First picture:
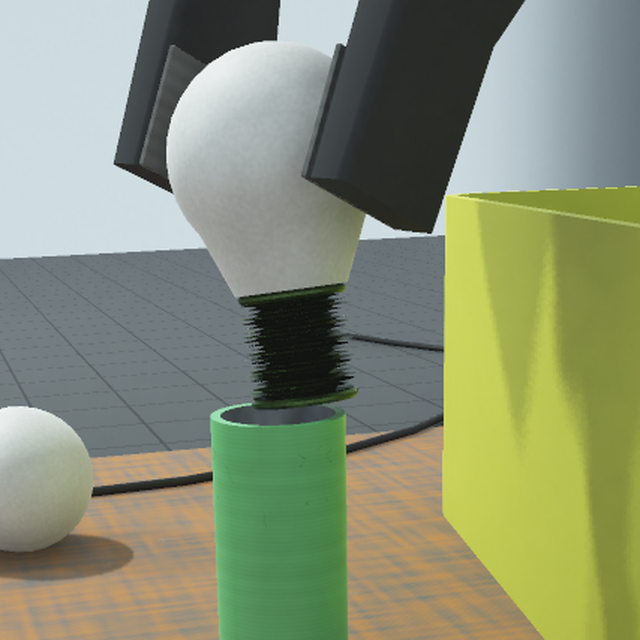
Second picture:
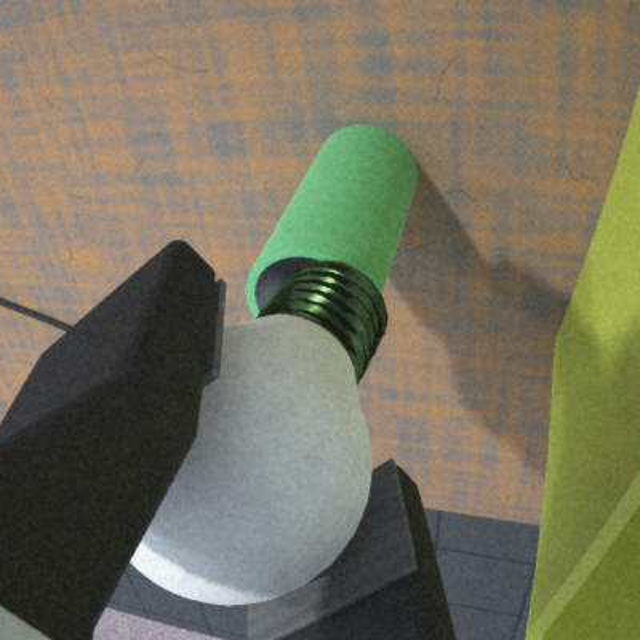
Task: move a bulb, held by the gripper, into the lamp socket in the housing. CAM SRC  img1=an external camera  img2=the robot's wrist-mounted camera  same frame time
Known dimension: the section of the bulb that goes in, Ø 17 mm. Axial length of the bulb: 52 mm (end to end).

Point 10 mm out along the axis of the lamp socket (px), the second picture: (290, 345)
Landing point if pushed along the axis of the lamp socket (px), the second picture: (337, 302)
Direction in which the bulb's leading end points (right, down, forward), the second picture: [0.45, -0.60, 0.66]
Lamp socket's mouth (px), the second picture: (308, 304)

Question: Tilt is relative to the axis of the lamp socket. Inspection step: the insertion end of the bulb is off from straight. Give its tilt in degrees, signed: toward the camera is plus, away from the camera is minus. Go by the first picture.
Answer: 6°

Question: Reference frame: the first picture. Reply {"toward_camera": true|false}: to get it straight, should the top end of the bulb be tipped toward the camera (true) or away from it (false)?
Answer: {"toward_camera": true}
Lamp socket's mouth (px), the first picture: (277, 413)

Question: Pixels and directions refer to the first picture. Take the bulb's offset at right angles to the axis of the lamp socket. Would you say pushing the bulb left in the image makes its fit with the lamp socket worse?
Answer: No

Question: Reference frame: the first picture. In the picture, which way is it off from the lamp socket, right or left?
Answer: right

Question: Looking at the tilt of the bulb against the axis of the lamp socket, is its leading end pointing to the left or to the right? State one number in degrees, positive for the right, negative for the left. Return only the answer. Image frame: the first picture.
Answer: 6
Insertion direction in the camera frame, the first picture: [0.03, 0.96, 0.28]
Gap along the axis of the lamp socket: 1 mm
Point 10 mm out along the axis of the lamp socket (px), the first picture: (275, 347)
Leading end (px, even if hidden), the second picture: (335, 307)
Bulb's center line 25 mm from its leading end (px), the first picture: (284, 235)
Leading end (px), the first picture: (305, 402)
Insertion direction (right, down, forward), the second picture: [0.37, -0.71, 0.60]
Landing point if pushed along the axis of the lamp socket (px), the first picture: (305, 410)

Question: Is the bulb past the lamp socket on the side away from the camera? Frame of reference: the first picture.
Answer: Yes

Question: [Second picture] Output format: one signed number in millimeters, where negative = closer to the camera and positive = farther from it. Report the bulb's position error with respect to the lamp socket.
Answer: -3

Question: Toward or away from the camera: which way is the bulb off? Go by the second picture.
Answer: Toward the camera

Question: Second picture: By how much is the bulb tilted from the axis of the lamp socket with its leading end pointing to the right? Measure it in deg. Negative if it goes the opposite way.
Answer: 7

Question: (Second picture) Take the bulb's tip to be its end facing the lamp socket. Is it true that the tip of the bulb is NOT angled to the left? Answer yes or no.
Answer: yes

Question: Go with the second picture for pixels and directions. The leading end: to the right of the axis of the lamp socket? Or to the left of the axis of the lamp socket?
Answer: Right

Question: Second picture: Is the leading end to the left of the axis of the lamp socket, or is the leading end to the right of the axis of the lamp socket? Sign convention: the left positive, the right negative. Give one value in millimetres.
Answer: -4
